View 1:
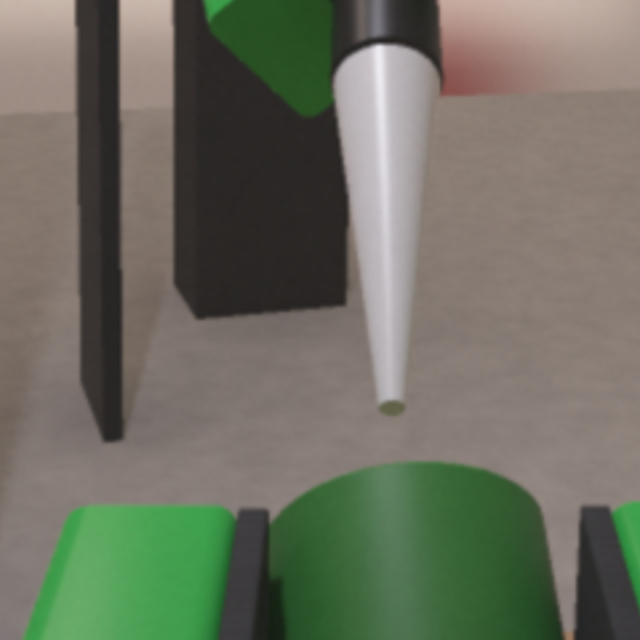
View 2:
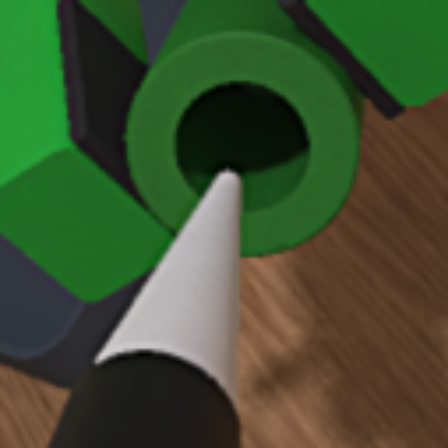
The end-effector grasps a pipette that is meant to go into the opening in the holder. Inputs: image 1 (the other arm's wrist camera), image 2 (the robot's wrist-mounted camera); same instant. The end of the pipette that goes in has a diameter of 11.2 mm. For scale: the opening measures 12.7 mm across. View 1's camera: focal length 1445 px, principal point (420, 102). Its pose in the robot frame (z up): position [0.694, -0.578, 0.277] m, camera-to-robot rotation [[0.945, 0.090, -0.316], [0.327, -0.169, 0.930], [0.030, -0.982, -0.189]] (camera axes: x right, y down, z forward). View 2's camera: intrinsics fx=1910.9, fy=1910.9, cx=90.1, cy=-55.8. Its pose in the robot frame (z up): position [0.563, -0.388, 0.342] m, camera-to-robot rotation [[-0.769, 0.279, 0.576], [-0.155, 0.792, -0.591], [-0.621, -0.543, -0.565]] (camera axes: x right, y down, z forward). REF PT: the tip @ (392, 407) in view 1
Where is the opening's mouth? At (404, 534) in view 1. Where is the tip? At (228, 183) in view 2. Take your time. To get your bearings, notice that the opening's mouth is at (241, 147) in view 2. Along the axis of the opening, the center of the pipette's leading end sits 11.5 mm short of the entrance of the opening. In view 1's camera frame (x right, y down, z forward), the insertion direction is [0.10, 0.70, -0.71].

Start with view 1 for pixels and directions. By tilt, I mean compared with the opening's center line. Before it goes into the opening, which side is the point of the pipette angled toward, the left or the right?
It's angled toward the left.
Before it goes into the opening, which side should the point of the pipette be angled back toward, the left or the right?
It should be angled back toward the right.
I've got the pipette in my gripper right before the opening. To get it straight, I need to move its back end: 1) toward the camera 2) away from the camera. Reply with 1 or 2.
1
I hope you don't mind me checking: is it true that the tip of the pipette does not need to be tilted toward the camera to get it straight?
Yes
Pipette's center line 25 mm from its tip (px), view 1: (388, 196)
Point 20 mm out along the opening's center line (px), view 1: (383, 327)
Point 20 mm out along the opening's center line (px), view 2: (220, 216)
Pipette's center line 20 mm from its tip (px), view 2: (197, 284)
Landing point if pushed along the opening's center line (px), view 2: (240, 145)
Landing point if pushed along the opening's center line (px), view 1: (404, 533)
